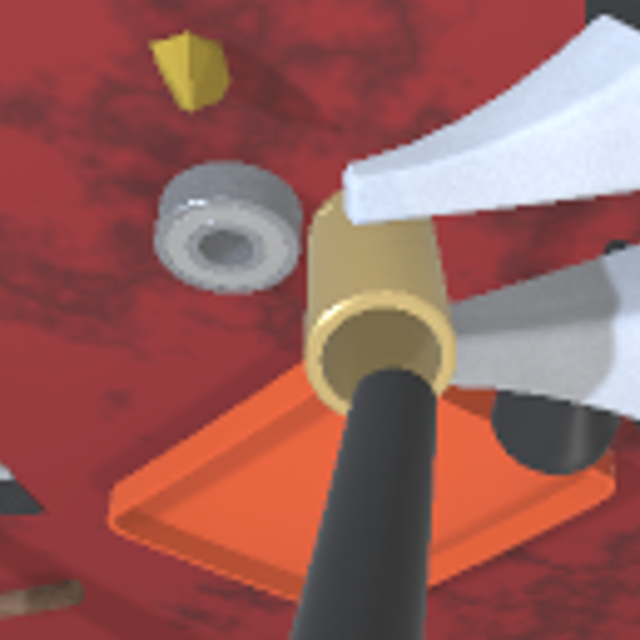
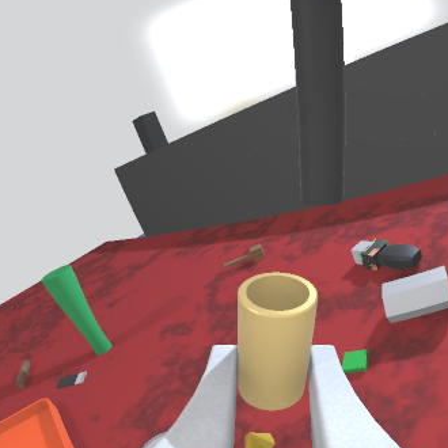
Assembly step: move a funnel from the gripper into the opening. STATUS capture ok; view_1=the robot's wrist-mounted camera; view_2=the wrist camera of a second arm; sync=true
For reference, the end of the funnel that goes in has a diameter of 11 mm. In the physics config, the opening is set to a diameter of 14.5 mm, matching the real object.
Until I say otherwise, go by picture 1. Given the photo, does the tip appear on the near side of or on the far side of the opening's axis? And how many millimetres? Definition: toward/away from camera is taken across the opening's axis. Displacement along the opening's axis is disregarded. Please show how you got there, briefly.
Picture 1: tip at (394, 403), opening at (381, 360)
Picture 2: tip at (322, 200), opening at (277, 291)
Let g be the gap along the axis, d the offset away from picture 1's camera, and s the offset to the right in picture 1
s ≈ 1.0 mm
In picture 1 it looks 4.6 mm out along the axis: 0.51 g + 0.86 d - 0.01 s = 4.6
In picture 2 it looks 18.6 mm out along the axis: 0.82 g - 0.06 d - 0.56 s = 18.6
Solving: g = 22.8 mm, d = -8.1 mm
Answer: 8.1 mm to the near side
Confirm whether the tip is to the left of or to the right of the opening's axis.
right
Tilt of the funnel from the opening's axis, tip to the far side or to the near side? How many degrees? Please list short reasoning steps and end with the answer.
If it were straight, the funnel would be seen about 32° from end-on
It's seen about 35° from end-on
Its rear end leans 35 - 32 = 3° to the far side, so its tip points to the near side
Answer: 3° to the near side
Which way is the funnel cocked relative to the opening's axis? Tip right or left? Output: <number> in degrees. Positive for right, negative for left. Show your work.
Tip at (394, 403)
30 mm back along its center line: (362, 609)
If it were straight, that would be at (409, 597)
The difference has a component of 48.1 px left
At about 12.46 px/mm, that's 48.1 / 12.46 = 3.9 mm
Its rear end leans asin(3.9 / 30) = 7° that way, so its tip points right
Answer: 7
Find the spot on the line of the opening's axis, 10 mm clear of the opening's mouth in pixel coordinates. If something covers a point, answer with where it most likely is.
(384, 404)
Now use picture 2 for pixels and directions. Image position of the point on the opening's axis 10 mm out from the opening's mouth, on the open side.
(279, 254)
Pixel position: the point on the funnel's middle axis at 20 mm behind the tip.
(321, 101)
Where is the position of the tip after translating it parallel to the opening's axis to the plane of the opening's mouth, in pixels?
(313, 293)
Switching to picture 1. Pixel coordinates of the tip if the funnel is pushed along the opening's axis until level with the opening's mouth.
(385, 300)
